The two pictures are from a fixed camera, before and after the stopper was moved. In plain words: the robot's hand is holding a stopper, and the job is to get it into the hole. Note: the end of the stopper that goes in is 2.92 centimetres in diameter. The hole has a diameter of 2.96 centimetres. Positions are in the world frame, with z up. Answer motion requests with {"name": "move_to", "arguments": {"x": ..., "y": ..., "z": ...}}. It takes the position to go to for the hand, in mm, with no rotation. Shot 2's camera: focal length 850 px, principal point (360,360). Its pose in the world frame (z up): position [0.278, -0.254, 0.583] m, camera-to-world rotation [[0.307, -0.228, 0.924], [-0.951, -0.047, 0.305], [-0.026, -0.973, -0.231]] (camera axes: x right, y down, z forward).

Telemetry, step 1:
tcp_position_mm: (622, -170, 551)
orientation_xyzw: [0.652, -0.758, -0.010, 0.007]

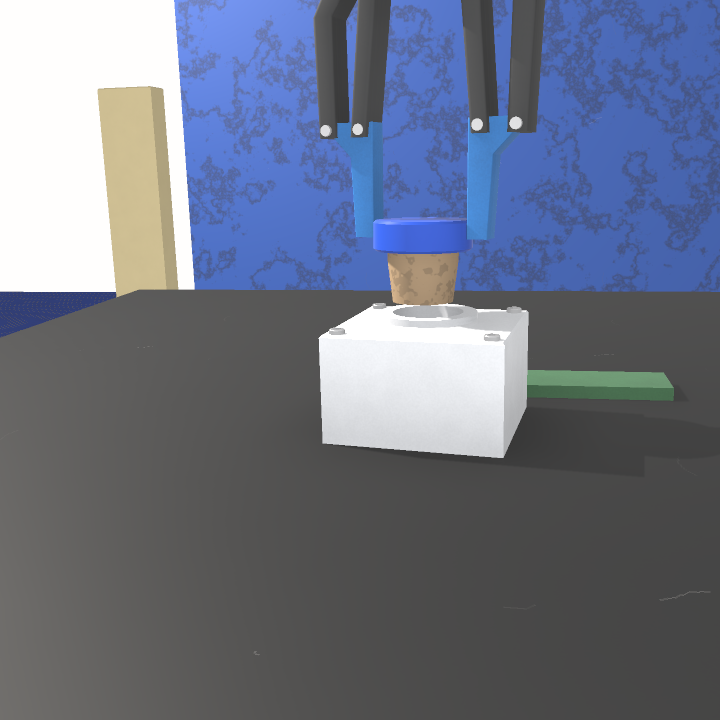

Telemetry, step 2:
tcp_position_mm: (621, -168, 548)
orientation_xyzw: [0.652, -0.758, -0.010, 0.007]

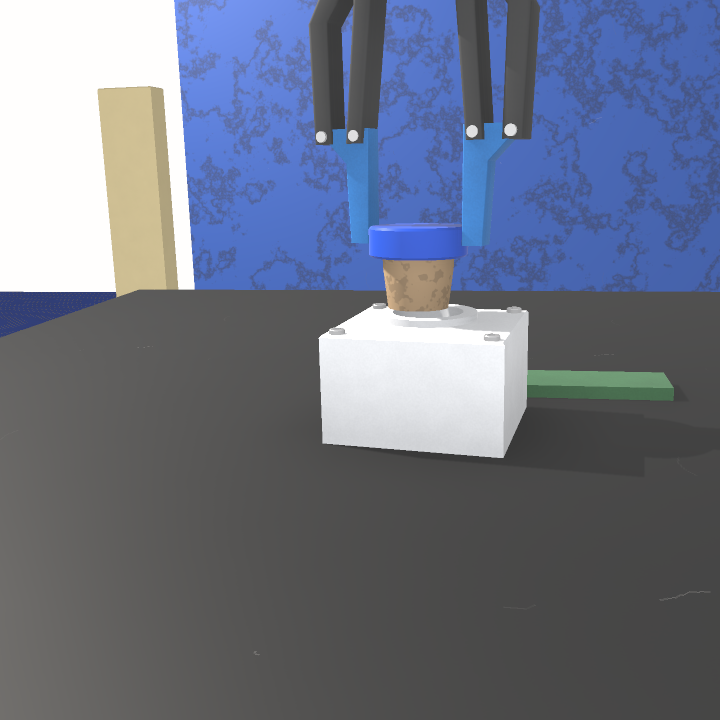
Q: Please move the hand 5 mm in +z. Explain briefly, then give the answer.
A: Now at (621, -168, 548)
Move by (0, 0, 5)
x: 621 + 0 = 621
y: -168 + 0 = -168
z: 548 + 5 = 553
Answer: {"name": "move_to", "arguments": {"x": 621, "y": -168, "z": 553}}
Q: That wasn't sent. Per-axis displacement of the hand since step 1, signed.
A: (-1, 2, -3)
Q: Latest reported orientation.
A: [0.652, -0.758, -0.010, 0.007]
